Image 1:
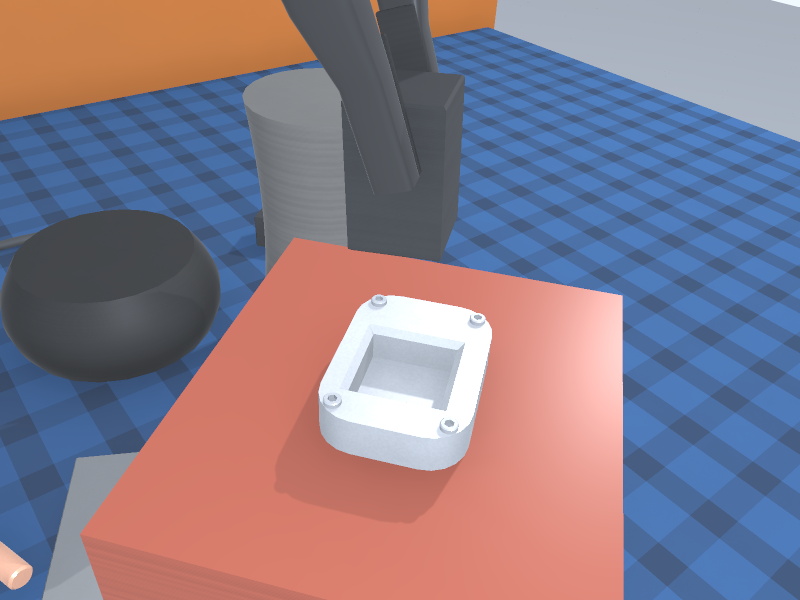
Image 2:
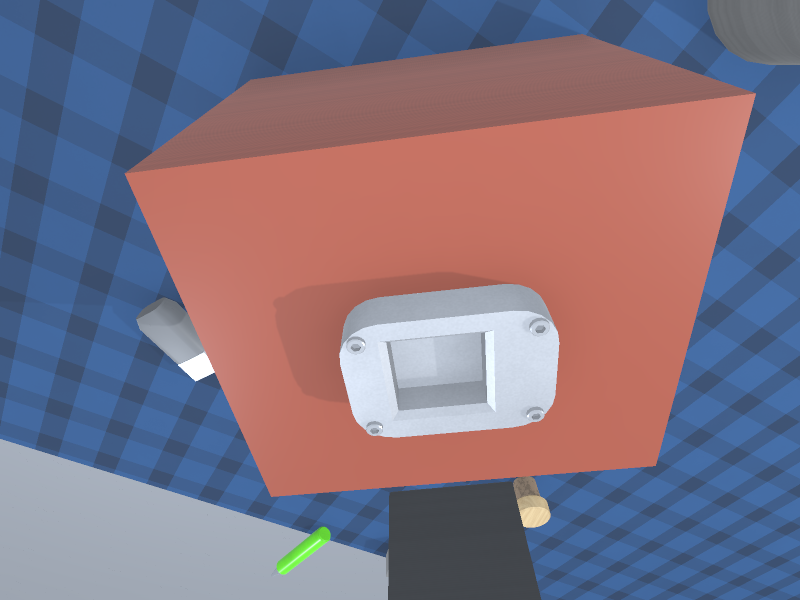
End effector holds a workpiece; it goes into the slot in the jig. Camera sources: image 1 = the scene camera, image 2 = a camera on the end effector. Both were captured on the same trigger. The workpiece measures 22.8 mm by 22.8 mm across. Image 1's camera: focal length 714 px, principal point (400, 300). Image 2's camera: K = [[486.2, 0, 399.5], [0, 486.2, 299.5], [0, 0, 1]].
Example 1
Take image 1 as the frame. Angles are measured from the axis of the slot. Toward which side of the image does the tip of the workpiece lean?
Right

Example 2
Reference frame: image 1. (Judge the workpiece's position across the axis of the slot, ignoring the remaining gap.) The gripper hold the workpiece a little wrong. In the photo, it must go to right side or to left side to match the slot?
Right side
